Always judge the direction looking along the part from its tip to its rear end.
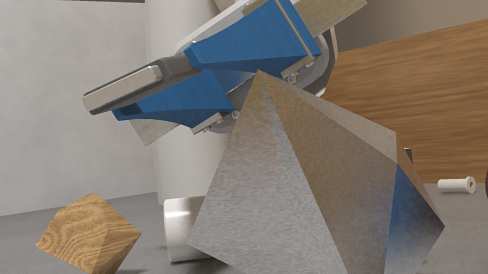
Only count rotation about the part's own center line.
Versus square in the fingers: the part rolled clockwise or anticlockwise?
Clockwise
